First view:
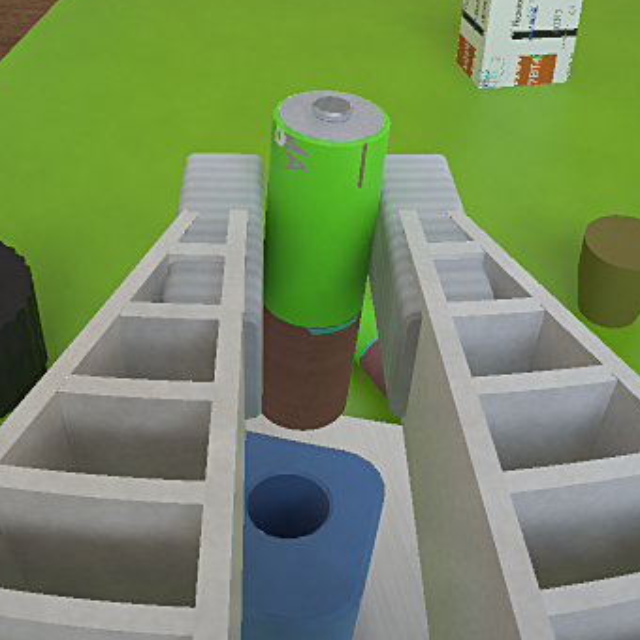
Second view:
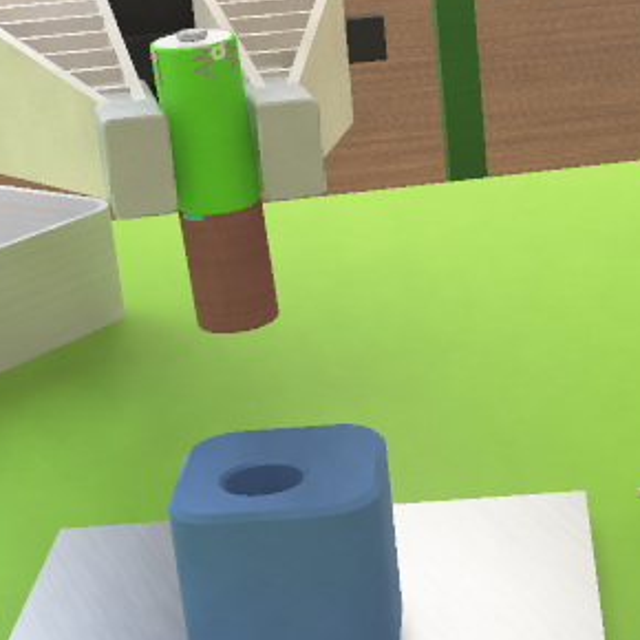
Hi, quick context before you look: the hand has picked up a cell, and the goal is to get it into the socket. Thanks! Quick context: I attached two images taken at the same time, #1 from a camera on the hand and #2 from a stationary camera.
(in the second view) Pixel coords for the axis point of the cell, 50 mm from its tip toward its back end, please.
(192, 38)

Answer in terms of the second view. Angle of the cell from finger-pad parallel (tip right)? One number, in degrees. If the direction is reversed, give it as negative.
3

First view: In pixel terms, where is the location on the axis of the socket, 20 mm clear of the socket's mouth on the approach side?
(292, 437)

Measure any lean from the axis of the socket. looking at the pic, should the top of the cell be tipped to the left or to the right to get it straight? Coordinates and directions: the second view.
right

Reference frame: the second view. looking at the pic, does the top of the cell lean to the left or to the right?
left

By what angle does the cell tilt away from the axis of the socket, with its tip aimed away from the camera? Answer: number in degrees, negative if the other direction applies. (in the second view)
1

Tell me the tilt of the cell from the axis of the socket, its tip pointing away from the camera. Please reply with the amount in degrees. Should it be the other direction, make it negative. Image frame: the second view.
1

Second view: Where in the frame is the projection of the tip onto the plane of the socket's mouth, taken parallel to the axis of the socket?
(259, 477)

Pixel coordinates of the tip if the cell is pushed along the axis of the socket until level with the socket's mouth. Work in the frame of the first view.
(292, 504)

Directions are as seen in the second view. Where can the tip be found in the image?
(238, 320)

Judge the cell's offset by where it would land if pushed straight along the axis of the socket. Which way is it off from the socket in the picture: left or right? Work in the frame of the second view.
Left

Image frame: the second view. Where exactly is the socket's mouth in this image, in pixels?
(263, 477)

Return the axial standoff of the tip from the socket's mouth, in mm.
30.4 mm

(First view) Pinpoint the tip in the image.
(300, 397)

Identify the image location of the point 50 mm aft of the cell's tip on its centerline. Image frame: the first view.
(331, 114)

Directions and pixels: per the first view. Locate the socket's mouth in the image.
(288, 503)

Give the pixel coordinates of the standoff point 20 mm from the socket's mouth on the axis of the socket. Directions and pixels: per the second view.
(250, 374)
